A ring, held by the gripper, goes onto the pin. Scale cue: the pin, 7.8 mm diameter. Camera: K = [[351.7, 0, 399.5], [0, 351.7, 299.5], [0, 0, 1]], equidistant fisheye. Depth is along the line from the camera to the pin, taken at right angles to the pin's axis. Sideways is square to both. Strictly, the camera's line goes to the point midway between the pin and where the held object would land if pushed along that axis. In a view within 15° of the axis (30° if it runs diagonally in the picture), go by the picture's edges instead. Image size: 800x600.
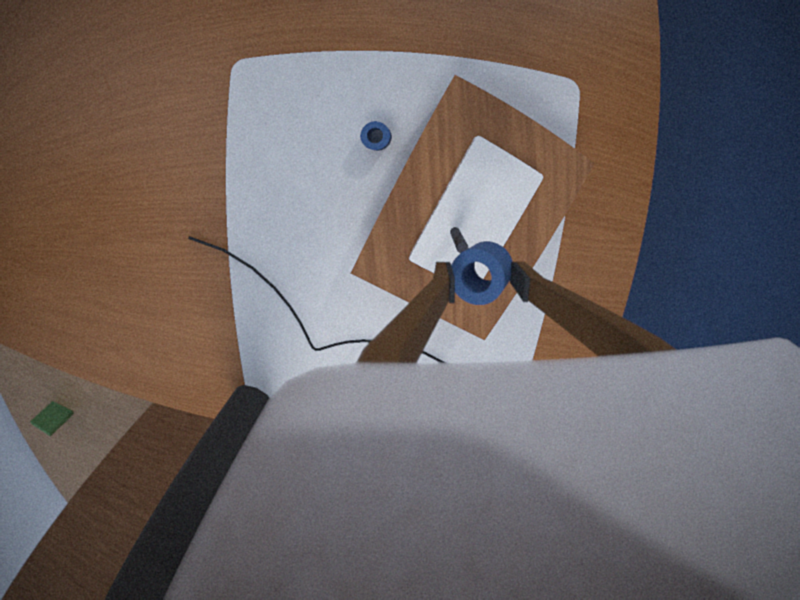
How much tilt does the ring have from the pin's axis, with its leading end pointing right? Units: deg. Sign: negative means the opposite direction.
21

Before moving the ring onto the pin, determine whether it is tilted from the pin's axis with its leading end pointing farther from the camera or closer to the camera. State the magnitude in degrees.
Farther, 14 degrees

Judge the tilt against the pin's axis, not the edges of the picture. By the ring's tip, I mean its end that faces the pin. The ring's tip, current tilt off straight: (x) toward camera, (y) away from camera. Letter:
y

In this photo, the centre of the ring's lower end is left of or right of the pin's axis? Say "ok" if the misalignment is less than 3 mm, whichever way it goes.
Right

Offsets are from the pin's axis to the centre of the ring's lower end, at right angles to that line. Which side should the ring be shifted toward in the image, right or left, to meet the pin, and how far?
Left, 8 mm
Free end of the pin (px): [462, 247]
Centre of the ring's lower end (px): [488, 266]
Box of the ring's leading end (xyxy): [464, 240, 513, 291]
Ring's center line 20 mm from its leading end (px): [476, 277]
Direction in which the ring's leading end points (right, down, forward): [0.48, -0.32, 0.81]
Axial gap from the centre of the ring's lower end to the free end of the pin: 47 mm
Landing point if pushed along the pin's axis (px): [474, 244]
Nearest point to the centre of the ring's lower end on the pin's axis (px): [472, 270]
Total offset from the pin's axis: 8 mm
